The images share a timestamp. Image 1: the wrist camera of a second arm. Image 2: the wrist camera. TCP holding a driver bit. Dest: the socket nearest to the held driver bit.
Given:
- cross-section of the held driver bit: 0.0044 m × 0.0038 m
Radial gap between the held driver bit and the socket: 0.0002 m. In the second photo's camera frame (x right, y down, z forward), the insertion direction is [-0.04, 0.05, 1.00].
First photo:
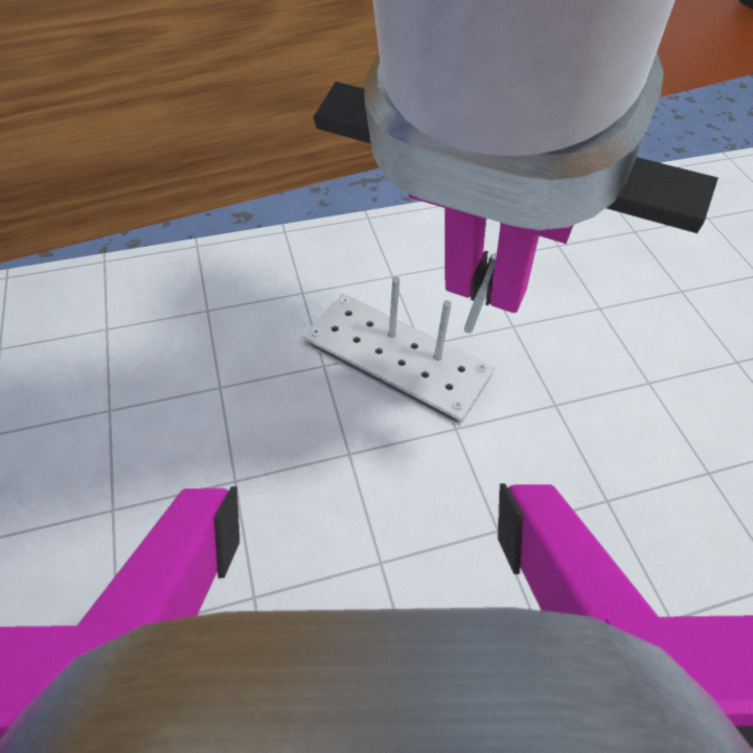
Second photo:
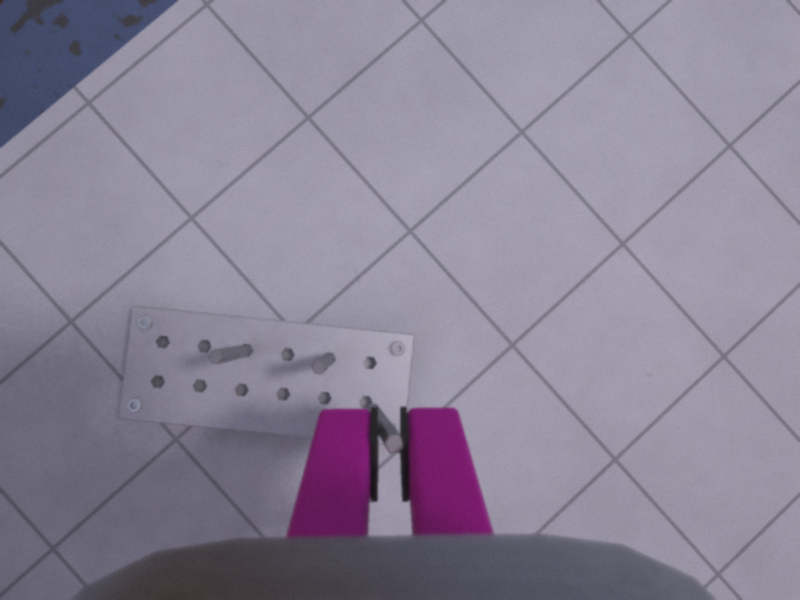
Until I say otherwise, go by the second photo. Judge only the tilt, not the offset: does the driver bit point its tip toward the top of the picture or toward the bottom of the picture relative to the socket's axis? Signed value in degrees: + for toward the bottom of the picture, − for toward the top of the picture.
-0.3

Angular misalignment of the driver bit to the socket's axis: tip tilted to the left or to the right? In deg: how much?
5.1° left

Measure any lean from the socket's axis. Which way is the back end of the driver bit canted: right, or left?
It's canted right.

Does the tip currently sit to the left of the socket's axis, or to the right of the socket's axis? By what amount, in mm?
2.2 mm right

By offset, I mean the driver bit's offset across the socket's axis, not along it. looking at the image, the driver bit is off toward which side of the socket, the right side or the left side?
the right side

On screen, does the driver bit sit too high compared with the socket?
Yes

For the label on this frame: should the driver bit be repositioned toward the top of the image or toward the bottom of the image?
Bottom
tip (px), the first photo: [467, 330]
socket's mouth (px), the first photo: [449, 386]
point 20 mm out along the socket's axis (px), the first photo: [454, 363]
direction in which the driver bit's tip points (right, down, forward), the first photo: [-0.10, 0.54, 0.83]
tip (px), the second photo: [372, 410]
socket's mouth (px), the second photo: [365, 402]
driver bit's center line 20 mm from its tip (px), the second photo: [380, 421]
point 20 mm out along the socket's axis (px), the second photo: [365, 409]
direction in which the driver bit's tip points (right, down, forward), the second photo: [-0.13, 0.04, 0.99]
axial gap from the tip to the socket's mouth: 43.6 mm
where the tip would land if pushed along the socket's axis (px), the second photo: [372, 393]
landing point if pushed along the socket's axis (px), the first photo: [455, 384]

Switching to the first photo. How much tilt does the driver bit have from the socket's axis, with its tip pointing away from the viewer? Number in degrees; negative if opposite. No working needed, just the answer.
1.3

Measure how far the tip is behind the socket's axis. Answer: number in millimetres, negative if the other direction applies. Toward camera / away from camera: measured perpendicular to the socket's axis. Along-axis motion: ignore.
2.5

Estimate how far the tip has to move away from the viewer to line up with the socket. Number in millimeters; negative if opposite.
-2.5

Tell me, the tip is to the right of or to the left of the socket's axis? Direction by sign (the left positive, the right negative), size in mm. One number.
-2.8

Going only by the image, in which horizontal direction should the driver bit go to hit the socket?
Leftward
